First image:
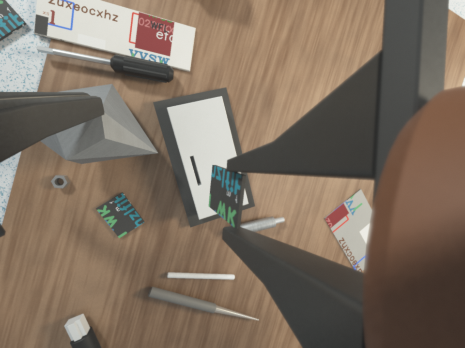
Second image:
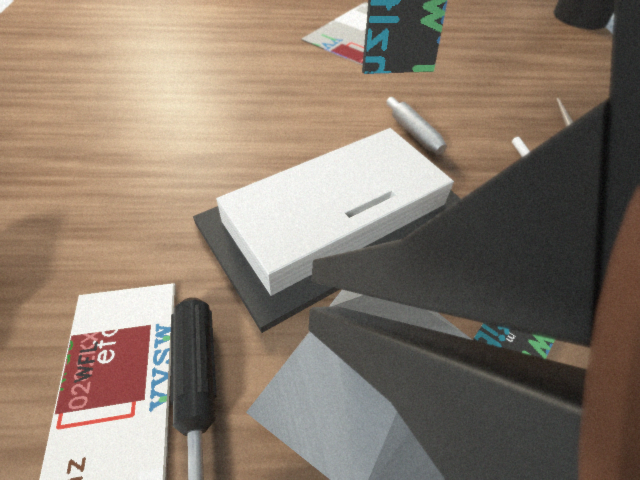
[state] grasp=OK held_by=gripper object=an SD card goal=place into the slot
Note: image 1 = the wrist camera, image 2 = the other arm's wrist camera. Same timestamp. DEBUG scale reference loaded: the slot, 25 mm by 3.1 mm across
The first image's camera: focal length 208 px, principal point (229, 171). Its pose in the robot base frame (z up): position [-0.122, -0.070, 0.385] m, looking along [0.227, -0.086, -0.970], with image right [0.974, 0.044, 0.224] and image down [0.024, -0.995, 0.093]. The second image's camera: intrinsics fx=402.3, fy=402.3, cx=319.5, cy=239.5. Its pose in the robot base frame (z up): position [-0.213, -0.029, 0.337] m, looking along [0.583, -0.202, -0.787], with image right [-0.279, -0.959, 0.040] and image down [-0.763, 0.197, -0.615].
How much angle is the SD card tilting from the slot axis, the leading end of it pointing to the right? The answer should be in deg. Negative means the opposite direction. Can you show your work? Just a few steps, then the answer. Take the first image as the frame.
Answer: Leading end at (211, 185)
30 mm back along its center line: (238, 201)
If it were straight, that would be at (221, 197)
The difference has a component of 17.6 px to the right
At about 2.26 px/mm, that's 17.6 / 2.26 = 7.8 mm
Its back end leans asin(7.8 / 30) = 15° that way, so its leading end points to the left
Answer: -15
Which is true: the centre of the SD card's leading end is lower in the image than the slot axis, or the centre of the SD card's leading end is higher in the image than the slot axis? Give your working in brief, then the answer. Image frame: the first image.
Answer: Leading end at (211, 185), slot at (195, 170)
Gap along the axis ≈ 54.6 mm
Pushed straight in, it lands at (202, 174)
Its miss has a component of 4.1 px toward the bottom of the picture
Scale that way ≈ 1.22 px/mm
Offset = 4.1 / 1.22 = 3.4 mm
Answer: lower
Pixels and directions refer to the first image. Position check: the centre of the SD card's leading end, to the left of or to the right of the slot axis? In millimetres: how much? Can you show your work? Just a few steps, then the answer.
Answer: Leading end at (211, 185), slot at (195, 170)
Gap along the axis ≈ 54.6 mm
Pushed straight in, it lands at (202, 174)
Its miss has a component of 6.6 px to the right
Scale that way ≈ 1.24 px/mm
Offset = 6.6 / 1.24 = 5.3 mm
Answer: 5.3 mm right
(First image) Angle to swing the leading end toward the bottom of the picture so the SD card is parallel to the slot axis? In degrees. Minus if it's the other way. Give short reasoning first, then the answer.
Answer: Leading end at (211, 185)
30 mm back along its center line: (238, 201)
If it were straight, that would be at (221, 197)
The difference has a component of 5.7 px toward the bottom of the picture
At about 2.27 px/mm, that's 5.7 / 2.27 = 2.5 mm
Its back end leans asin(2.5 / 30) = 5° that way, so its leading end points toward the top of the picture
Answer: +5
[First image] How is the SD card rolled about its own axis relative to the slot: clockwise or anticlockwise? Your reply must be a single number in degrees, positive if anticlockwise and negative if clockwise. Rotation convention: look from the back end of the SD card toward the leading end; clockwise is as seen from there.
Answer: -19
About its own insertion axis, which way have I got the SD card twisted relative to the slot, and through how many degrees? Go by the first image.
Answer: Clockwise, through 19 degrees.
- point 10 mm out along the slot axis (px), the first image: (196, 172)
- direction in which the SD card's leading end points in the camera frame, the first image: [-0.47, -0.17, 0.87]
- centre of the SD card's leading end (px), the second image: (398, 72)
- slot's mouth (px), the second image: (371, 203)
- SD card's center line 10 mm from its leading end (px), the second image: (403, 37)
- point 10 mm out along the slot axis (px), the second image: (374, 186)
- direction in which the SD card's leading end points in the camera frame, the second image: [-0.03, 0.81, 0.59]
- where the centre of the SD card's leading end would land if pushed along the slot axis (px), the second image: (373, 193)
